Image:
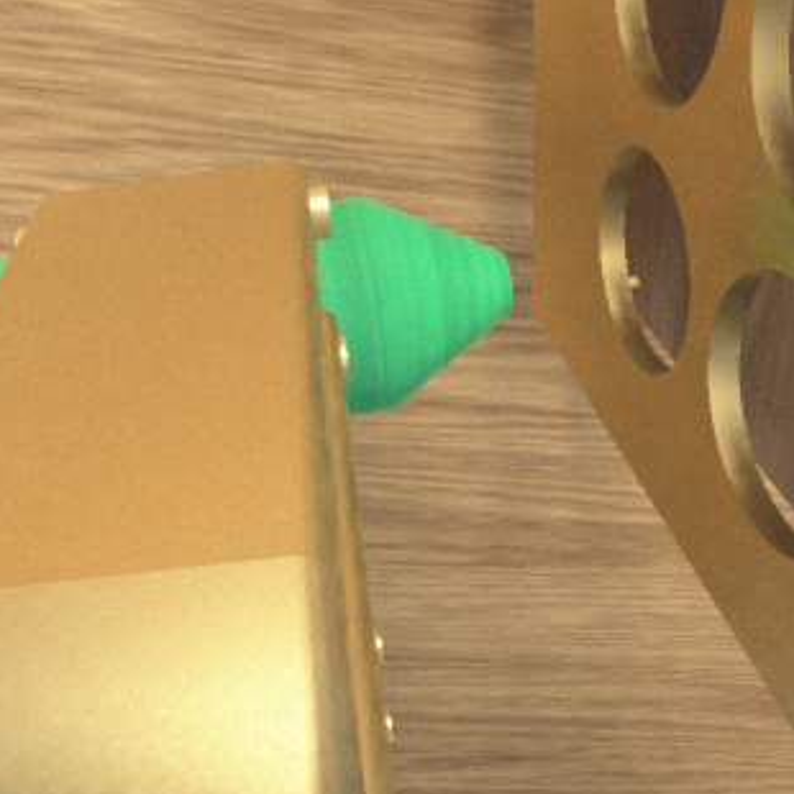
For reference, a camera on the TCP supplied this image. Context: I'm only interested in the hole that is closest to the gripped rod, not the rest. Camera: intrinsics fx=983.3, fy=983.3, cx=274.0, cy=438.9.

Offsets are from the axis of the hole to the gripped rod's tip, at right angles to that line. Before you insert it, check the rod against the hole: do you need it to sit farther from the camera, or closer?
Farther

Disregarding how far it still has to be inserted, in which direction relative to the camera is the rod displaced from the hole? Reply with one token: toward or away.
toward
